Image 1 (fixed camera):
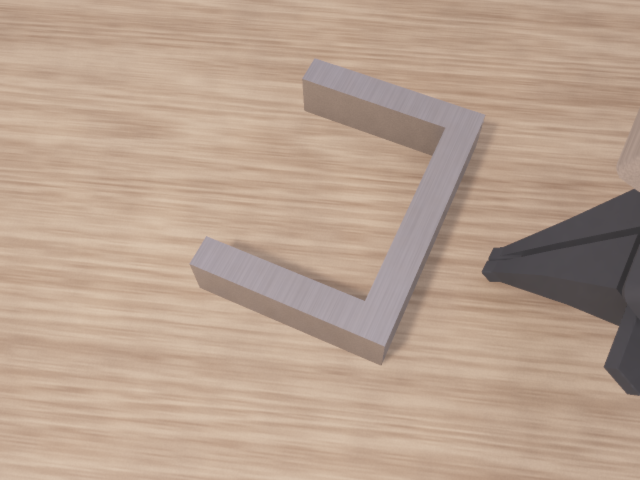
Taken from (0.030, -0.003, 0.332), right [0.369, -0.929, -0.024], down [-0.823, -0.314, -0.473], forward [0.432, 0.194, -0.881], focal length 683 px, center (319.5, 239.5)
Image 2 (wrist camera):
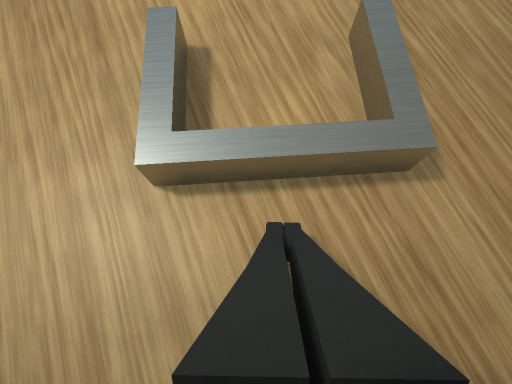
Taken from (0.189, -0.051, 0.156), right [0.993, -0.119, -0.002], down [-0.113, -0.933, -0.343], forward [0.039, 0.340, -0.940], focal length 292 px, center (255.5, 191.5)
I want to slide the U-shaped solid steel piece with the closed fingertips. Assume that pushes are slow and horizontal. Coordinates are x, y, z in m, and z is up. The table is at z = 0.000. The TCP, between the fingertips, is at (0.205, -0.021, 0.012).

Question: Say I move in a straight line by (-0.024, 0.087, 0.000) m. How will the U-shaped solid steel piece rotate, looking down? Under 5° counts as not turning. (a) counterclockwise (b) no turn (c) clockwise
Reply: c

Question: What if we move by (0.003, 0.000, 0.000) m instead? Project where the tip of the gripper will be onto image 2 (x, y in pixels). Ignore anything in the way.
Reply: (287, 229)

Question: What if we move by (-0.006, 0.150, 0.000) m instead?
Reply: (240, 13)

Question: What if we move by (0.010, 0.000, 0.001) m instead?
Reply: (301, 227)
